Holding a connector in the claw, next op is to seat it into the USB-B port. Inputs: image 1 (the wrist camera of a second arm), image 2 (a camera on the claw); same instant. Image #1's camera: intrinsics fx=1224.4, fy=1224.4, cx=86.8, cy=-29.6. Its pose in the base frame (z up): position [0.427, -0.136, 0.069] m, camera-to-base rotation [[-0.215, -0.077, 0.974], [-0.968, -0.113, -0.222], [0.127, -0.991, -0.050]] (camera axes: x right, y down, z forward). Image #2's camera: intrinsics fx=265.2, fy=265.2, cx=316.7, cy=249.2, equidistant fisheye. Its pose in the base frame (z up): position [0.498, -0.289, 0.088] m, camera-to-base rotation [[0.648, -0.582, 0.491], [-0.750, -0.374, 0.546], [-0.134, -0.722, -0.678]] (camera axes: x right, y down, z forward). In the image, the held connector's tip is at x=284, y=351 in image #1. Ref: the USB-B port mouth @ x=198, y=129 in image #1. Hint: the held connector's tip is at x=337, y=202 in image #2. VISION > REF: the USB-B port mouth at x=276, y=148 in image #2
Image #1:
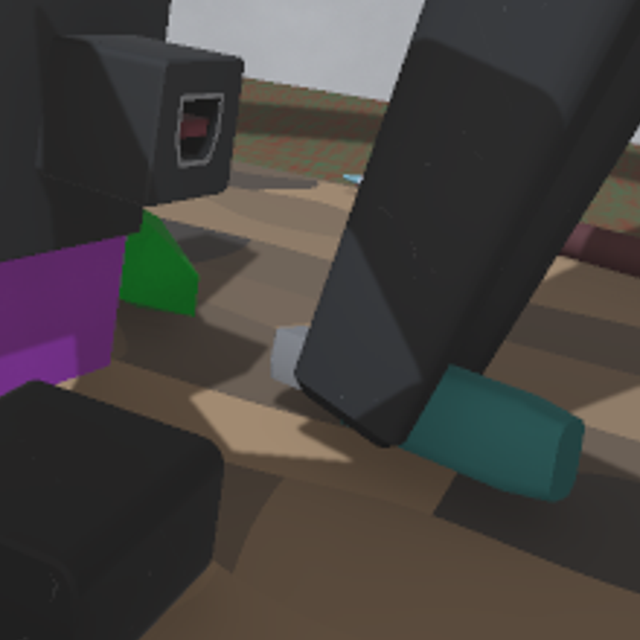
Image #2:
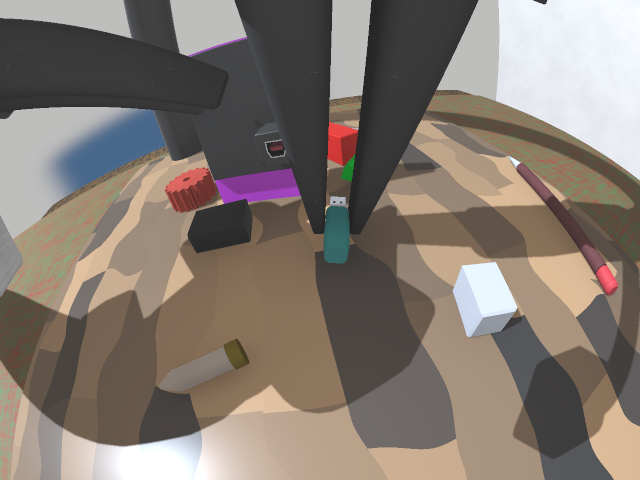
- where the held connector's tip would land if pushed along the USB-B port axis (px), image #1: x=270, y=345
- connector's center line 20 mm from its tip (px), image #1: x=411, y=399
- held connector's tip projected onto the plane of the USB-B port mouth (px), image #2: x=337, y=199
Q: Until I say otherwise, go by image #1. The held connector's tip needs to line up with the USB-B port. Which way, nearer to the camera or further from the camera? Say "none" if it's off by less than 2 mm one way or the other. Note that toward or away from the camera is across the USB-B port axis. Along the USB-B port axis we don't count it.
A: nearer
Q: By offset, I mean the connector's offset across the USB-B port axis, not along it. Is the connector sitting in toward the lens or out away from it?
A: out
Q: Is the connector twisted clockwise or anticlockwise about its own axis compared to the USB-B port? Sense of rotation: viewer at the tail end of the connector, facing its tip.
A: clockwise
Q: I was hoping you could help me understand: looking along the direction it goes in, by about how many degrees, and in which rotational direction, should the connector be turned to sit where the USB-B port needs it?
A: 7.7° counterclockwise
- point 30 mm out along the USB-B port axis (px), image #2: x=263, y=176
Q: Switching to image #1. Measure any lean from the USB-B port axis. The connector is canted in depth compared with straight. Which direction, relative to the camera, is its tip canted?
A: Away from the camera
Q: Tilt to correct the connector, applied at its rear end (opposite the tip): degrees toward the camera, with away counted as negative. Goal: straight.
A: -2.2°
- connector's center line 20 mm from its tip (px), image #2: x=337, y=224
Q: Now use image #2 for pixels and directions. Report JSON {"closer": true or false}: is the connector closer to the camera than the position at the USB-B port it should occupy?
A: {"closer": false}
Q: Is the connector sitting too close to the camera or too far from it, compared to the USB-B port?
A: Too far
